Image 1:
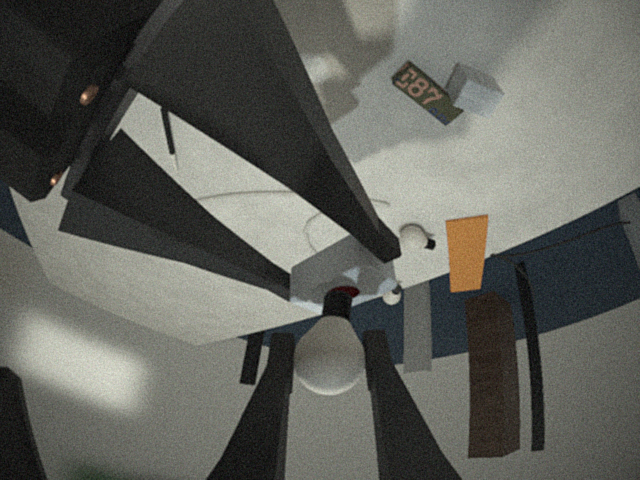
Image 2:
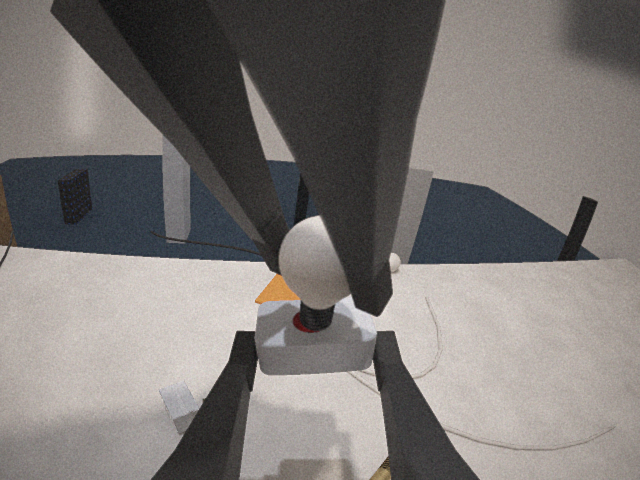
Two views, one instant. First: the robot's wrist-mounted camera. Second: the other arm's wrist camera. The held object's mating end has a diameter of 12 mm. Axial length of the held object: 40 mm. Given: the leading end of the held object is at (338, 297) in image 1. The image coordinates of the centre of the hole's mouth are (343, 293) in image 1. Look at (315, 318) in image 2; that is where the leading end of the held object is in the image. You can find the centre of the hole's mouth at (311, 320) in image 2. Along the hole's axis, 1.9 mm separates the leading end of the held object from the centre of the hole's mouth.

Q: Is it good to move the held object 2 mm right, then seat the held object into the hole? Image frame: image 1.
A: No. Swing the held object's tail end 9 degrees right and 5 degrees to the far side, pivoting on its leading end. Then make that move, and push it straight in.
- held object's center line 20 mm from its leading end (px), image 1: (332, 342)
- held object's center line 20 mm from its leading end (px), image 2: (320, 277)
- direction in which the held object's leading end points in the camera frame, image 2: [-0.08, 0.83, 0.56]
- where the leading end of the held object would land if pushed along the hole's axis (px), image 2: (315, 322)
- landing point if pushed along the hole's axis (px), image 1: (338, 293)
